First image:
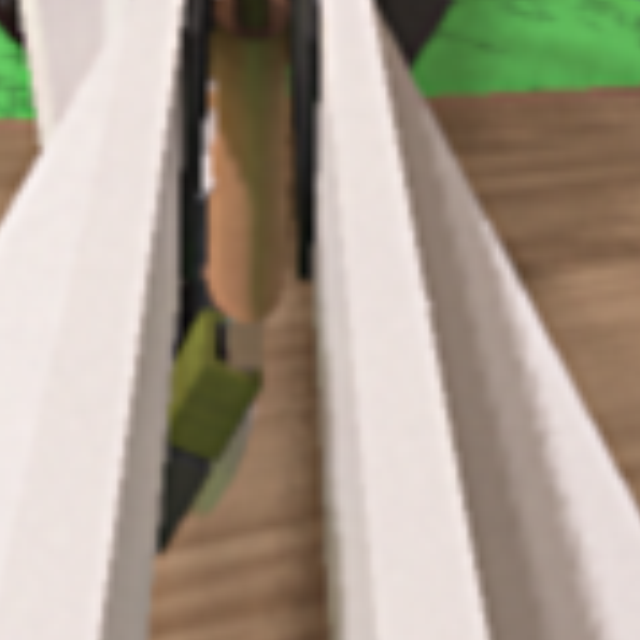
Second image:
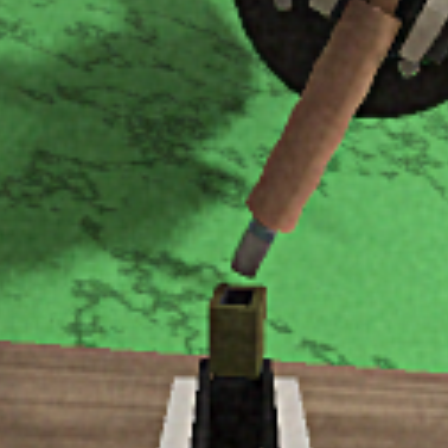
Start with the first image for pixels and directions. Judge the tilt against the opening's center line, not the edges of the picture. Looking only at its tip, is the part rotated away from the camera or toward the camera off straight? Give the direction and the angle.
Away from the camera, 11°
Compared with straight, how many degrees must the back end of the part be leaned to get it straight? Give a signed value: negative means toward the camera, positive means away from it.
+11°
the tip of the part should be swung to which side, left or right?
left
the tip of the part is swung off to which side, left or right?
right
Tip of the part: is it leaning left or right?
Right.
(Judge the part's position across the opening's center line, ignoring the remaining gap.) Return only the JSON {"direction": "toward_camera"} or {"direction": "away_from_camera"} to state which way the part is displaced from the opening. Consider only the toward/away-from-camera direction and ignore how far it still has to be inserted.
{"direction": "toward_camera"}
